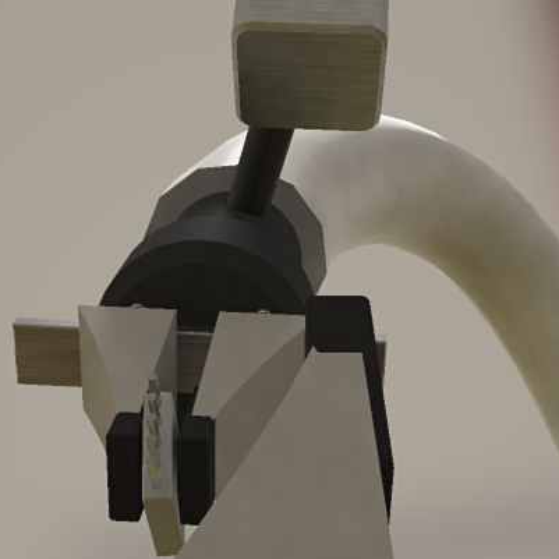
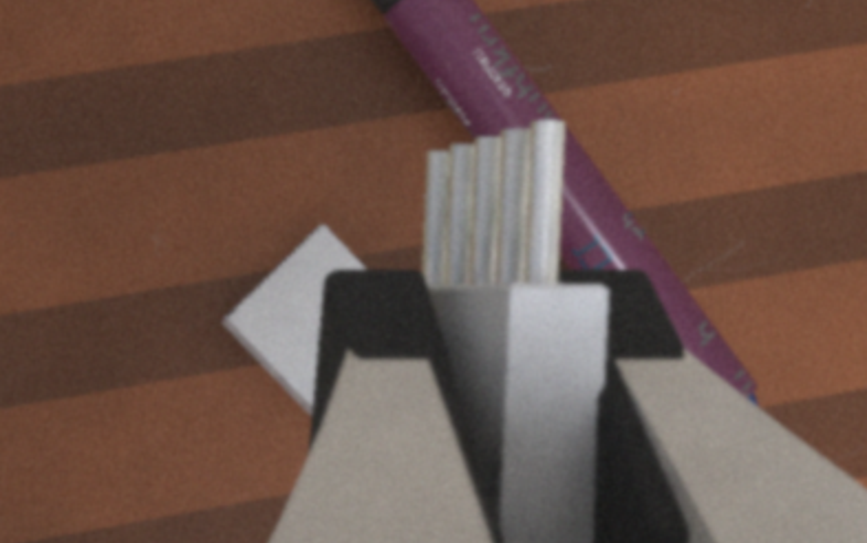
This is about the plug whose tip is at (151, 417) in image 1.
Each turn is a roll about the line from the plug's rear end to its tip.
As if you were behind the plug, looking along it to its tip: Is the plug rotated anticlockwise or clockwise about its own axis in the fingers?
clockwise
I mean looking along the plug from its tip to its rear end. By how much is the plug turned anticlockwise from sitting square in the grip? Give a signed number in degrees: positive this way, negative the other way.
7.1
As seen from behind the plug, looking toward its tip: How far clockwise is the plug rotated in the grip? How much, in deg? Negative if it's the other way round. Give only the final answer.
7.1
